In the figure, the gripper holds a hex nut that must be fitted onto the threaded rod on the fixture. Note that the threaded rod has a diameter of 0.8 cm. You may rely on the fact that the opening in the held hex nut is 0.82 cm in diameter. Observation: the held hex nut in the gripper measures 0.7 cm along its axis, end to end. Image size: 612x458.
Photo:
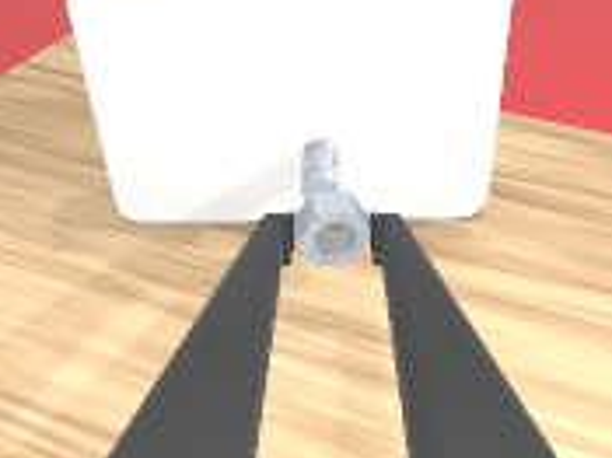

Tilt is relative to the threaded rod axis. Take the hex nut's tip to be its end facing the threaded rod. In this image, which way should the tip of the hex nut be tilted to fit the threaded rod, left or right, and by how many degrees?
Right, 12 degrees
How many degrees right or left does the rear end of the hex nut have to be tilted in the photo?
12° left.
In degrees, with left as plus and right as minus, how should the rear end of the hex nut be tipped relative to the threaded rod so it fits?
+12°
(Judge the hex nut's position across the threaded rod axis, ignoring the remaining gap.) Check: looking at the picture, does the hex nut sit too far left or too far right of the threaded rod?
Too far right
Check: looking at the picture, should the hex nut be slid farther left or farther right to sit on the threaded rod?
Farther left
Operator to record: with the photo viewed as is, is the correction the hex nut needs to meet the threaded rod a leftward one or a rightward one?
Leftward
